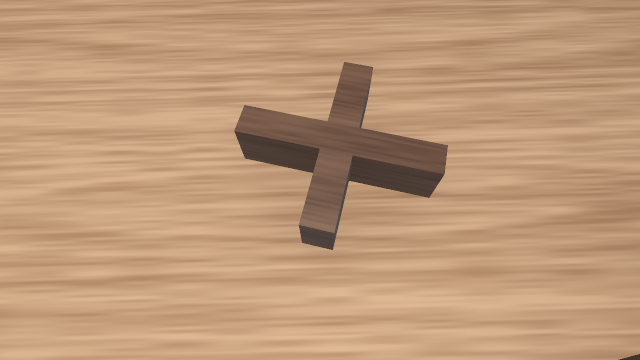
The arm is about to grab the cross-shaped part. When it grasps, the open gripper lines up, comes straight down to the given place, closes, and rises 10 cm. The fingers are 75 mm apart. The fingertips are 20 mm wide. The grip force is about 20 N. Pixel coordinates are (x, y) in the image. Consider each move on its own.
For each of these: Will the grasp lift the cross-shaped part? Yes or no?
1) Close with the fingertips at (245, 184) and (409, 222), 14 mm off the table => Yes
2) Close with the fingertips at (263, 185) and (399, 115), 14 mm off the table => Yes
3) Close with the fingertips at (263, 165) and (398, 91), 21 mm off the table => Yes
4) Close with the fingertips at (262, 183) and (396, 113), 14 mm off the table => Yes
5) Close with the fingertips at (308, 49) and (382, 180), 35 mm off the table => No
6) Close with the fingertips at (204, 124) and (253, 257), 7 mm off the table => No
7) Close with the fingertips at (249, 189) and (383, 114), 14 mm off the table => Yes
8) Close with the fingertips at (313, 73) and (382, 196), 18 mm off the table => Yes
